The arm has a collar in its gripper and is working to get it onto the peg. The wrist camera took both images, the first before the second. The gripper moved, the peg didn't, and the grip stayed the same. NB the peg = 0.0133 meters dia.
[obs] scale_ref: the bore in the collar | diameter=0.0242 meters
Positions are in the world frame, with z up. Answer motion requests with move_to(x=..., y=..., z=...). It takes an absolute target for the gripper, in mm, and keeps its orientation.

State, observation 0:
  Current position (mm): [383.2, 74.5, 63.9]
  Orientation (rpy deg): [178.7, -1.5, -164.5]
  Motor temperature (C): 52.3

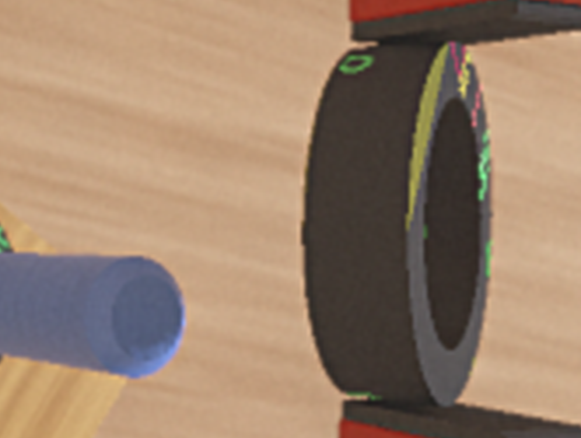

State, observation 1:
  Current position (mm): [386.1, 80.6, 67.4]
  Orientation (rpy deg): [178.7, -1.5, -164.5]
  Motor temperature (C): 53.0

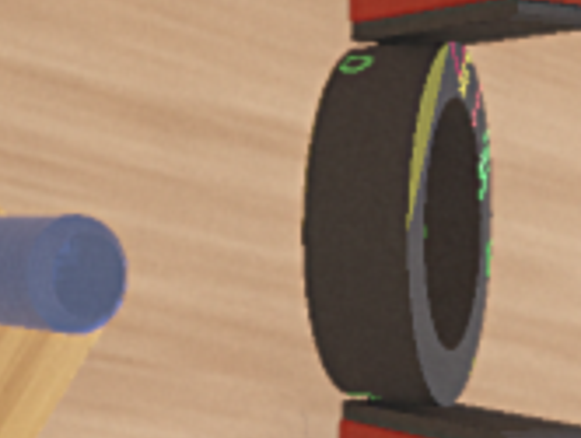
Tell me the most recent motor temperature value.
53.0 C
